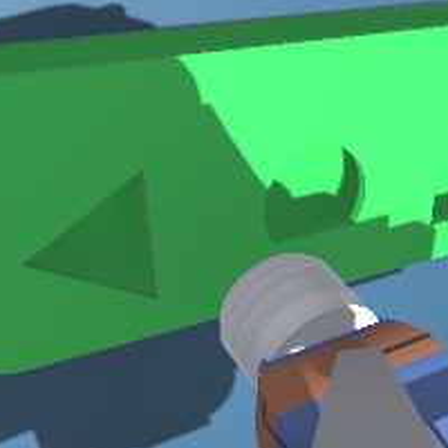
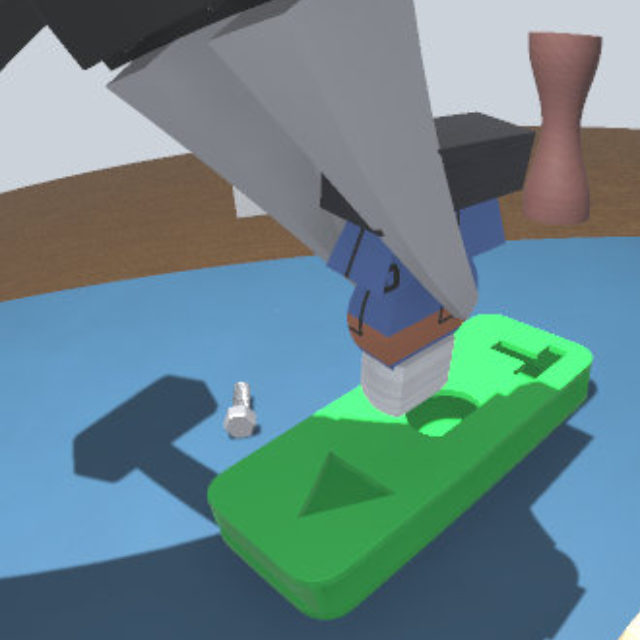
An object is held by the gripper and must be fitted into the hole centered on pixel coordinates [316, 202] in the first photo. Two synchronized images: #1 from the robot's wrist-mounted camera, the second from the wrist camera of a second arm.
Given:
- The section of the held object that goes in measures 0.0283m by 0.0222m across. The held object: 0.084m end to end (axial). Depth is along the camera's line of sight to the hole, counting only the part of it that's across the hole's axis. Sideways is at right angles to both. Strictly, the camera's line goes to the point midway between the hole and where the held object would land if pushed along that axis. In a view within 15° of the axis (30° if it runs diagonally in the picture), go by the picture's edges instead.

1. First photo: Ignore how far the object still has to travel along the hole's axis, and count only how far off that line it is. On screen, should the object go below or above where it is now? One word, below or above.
above
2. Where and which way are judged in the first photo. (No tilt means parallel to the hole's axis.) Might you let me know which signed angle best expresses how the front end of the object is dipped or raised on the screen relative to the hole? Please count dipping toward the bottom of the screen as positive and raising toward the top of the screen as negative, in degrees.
-4°
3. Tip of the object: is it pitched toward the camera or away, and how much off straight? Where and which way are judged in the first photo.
Toward, 9°
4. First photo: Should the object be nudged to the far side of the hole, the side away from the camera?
Yes
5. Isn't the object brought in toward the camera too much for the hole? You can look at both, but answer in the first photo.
Yes
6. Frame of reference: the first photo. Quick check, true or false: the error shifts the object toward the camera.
True
